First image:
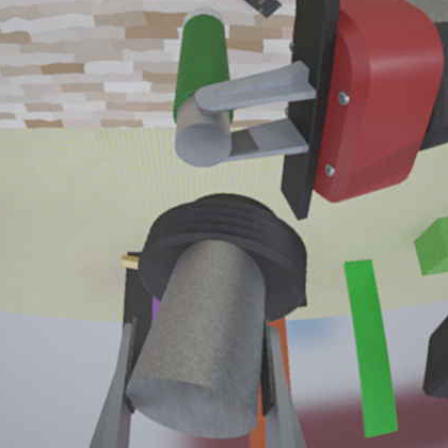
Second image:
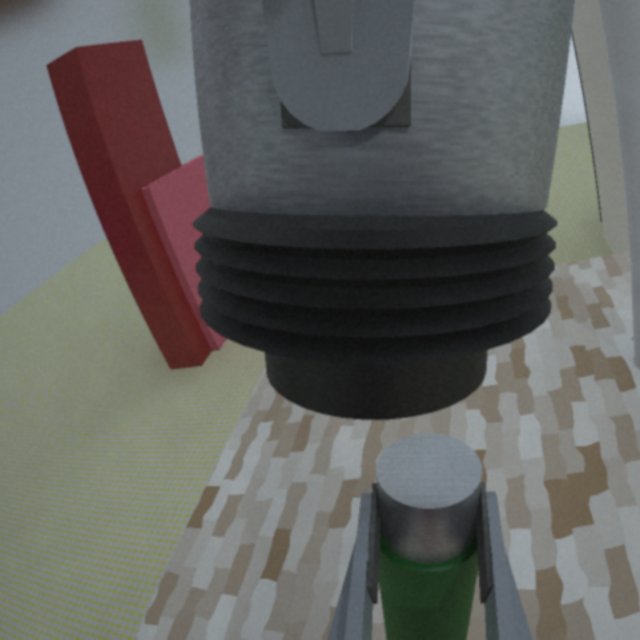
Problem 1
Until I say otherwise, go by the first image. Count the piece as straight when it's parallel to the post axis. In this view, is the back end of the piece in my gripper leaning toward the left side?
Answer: Yes
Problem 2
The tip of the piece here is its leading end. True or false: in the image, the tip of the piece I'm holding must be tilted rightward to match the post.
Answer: False
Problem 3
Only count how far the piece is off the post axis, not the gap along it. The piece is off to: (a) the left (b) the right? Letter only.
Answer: b
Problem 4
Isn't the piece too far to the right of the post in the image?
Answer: Yes
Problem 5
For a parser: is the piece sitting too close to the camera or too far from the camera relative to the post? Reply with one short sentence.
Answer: It is too far from the camera.
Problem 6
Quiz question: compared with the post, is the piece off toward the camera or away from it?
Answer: Away from it
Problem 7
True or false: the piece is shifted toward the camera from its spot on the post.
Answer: False
